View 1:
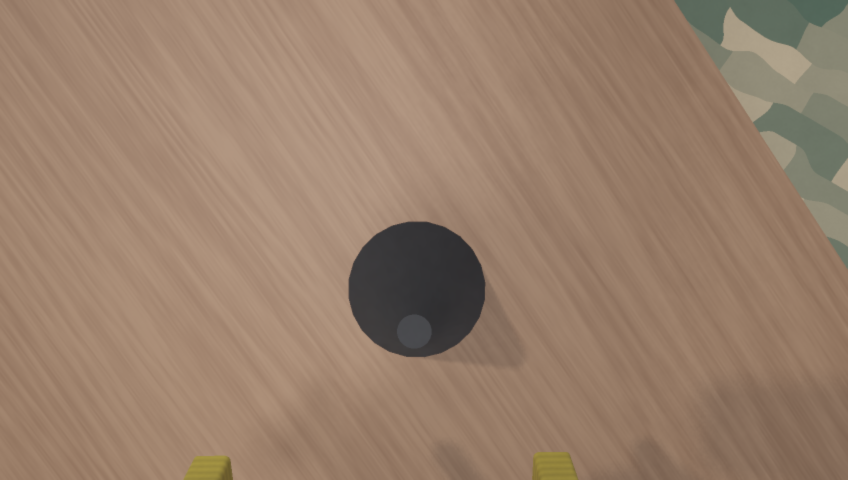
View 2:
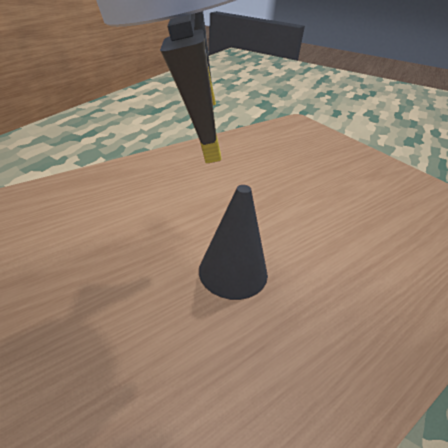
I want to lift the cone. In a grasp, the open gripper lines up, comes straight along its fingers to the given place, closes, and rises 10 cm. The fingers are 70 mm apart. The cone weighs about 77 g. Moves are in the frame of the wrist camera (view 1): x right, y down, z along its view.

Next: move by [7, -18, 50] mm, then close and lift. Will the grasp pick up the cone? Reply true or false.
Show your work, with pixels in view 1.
Open fingertips: [301, 355] and [526, 353]
Their height above the table: 70 mm
Way in: clear.
The fingers overlap it by 2 mm from their tips.
They meet a corner or a slope.
That's too steep for friction to hold.
Answer: false
